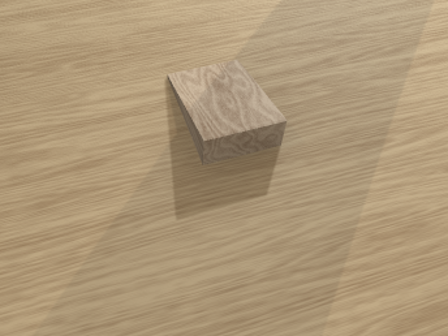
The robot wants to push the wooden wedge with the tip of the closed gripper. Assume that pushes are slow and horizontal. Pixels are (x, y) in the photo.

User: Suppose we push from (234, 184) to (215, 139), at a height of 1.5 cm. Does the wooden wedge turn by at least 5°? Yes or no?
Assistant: Yes
